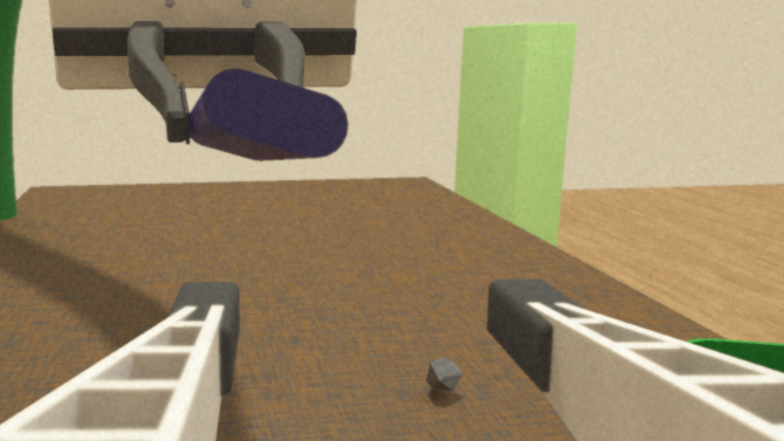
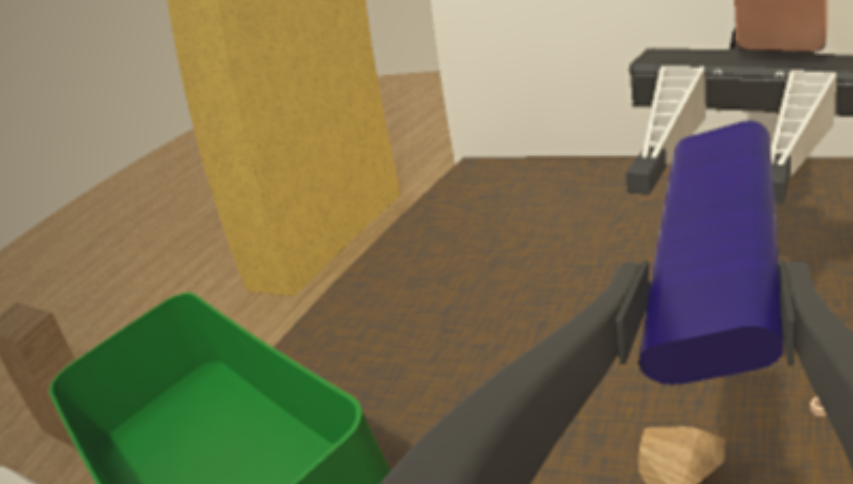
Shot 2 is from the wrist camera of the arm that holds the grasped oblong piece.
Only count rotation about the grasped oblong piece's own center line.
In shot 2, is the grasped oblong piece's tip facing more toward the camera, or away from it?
Away

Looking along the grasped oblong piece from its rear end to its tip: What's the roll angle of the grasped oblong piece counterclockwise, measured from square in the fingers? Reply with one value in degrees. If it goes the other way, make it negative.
17
